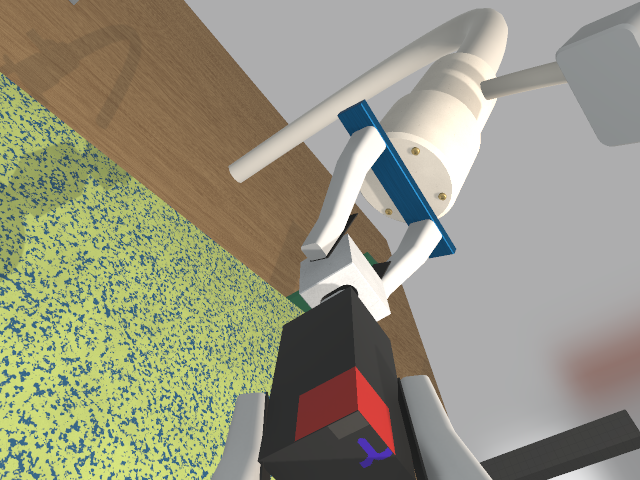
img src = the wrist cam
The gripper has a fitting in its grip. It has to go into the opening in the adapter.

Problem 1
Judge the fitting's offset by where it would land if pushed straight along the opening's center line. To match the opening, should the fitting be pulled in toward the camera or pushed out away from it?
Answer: Pushed out
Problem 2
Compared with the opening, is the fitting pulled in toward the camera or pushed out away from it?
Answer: Pulled in
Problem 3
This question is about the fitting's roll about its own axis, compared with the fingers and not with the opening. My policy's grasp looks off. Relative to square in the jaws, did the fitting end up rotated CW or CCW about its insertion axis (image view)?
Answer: CCW
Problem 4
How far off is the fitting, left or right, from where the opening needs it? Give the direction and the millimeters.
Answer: 1.2 mm left
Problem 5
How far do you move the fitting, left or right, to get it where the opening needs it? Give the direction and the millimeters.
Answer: 1.2 mm right
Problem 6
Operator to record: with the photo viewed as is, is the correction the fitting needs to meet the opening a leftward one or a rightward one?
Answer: Rightward
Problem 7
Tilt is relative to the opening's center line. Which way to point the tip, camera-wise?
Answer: Toward the camera.
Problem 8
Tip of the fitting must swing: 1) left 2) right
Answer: 1
